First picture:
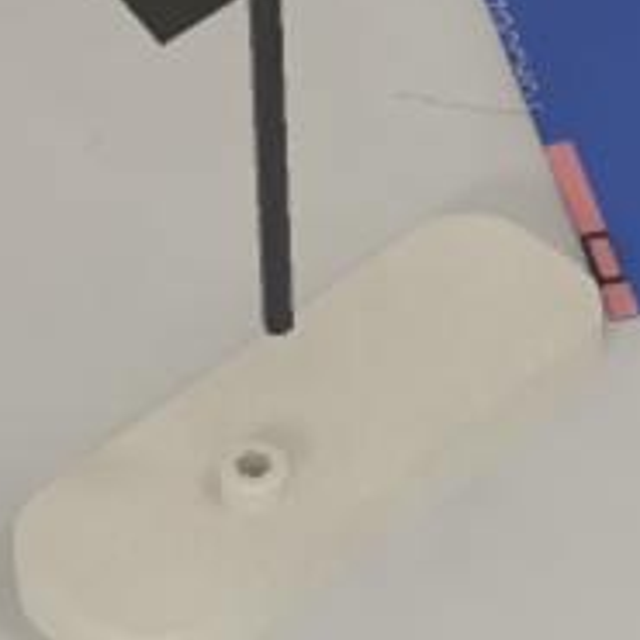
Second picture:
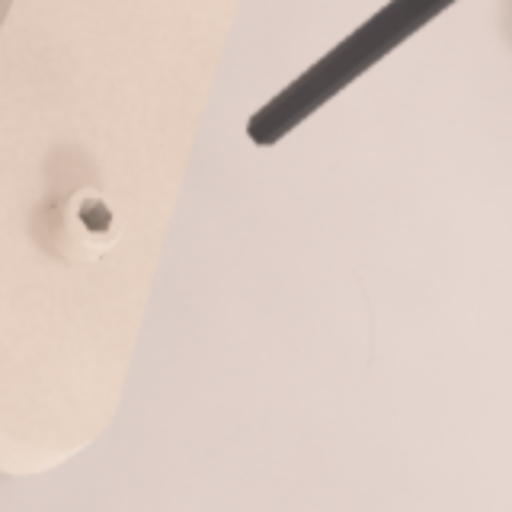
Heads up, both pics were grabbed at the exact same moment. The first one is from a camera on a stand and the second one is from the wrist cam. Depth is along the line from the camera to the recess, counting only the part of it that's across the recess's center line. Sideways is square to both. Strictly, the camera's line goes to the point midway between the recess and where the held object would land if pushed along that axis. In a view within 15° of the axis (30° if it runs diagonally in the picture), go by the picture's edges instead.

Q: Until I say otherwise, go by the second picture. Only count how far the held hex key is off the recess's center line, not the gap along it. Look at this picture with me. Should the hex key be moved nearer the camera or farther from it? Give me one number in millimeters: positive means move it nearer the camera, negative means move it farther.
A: +1.8 mm
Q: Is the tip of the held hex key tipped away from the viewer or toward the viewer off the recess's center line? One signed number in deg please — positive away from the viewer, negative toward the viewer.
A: 0
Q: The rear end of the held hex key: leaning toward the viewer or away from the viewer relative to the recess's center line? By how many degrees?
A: 0°
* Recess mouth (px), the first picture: (253, 464)
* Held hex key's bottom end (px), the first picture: (278, 327)
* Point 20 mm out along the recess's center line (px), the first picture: (245, 317)
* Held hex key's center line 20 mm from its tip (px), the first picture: (271, 167)
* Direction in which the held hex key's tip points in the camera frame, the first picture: [-0.03, 0.70, 0.71]
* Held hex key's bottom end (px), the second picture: (259, 133)
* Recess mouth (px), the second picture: (95, 215)
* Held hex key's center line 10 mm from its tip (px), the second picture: (328, 76)
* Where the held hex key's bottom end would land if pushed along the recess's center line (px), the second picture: (135, 238)
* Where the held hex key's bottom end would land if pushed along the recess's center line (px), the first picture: (285, 488)
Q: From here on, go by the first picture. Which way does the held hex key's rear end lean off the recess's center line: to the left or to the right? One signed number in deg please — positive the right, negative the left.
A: 0
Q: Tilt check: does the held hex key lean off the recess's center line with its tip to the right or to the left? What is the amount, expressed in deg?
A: 0°
